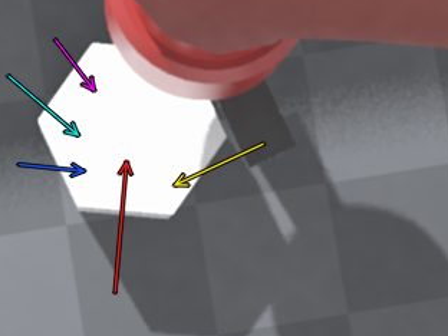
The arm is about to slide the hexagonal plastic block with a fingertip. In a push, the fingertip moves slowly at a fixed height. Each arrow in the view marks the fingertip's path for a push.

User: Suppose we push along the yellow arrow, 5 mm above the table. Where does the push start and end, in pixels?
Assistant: From (263, 143) to (175, 184)

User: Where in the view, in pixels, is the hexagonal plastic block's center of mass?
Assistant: (131, 133)

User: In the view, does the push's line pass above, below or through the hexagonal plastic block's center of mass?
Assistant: Below it

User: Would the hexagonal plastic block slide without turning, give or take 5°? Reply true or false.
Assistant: false
